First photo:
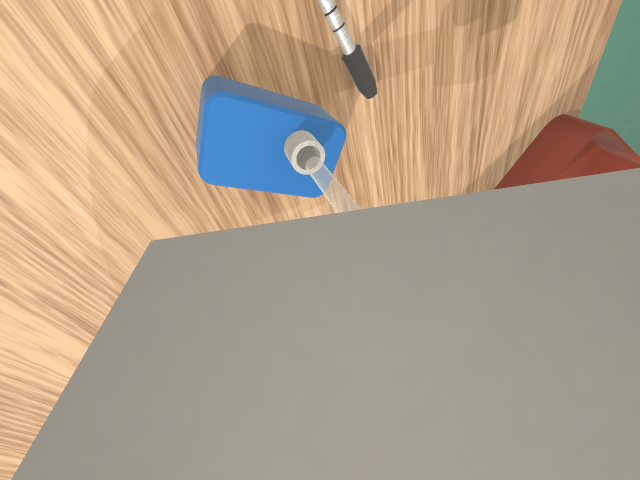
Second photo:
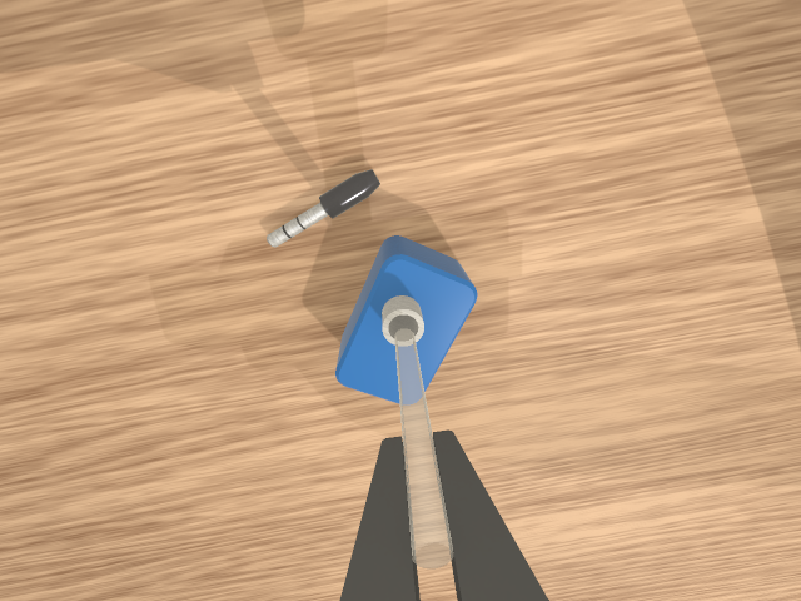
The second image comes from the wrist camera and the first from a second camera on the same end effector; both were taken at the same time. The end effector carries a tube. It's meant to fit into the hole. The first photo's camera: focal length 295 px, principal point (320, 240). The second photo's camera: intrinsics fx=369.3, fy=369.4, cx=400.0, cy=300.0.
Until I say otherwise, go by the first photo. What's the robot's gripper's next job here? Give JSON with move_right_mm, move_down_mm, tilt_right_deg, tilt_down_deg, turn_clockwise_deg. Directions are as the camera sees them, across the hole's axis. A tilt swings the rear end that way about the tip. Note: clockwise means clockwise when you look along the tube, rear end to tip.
{"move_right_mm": 0.0, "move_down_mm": 0.0, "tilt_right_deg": 0, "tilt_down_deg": 0, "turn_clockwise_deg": 0}
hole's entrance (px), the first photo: (308, 158)
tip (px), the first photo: (313, 164)
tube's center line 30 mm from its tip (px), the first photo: (340, 199)
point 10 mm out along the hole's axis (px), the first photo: (315, 167)
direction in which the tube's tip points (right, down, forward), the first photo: [-0.34, -0.61, 0.72]
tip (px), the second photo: (404, 337)
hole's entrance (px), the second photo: (403, 328)
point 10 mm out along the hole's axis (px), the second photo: (405, 341)
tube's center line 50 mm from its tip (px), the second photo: (418, 440)
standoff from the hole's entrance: 7 mm
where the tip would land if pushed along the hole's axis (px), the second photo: (403, 328)
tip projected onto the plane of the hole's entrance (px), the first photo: (308, 158)
